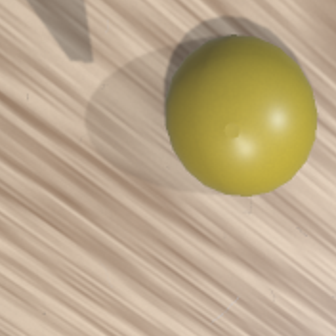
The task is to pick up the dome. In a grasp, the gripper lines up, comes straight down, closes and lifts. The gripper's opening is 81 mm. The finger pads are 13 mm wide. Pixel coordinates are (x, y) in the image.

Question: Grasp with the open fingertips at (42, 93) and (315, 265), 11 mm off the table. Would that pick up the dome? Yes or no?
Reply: No
